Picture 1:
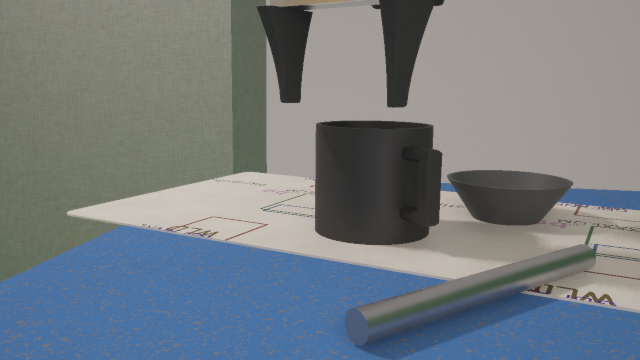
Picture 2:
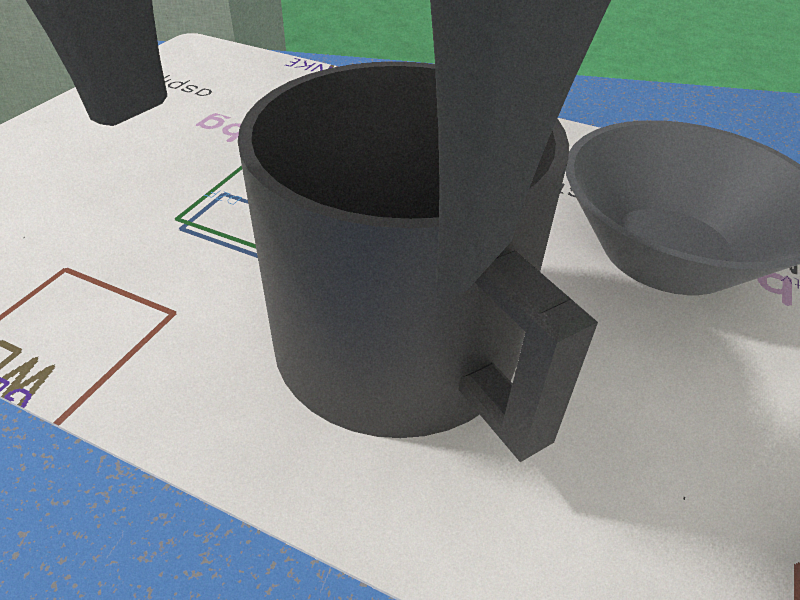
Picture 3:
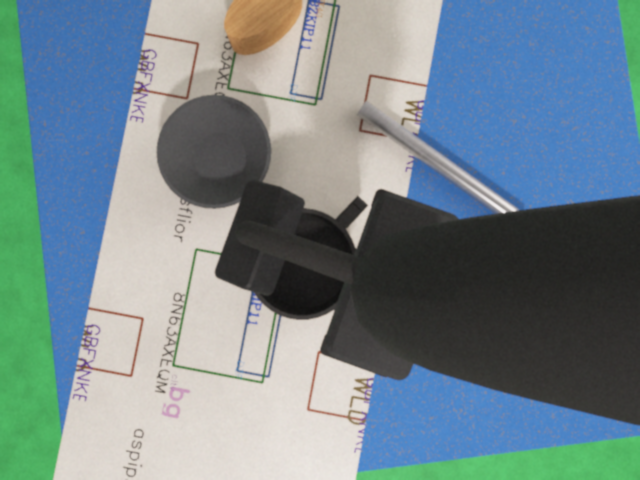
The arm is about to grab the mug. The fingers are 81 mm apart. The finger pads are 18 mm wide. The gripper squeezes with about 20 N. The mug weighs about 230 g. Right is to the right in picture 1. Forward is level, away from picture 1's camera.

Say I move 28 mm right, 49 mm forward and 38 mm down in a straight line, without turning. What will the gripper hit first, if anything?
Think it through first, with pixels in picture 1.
Path of the gripper's tip: [340, 104] to [373, 153]
Height above the table: 98 mm to 59 mm
After 30 mm, a finger hits the mug at [316, 123].
Answer: The mug
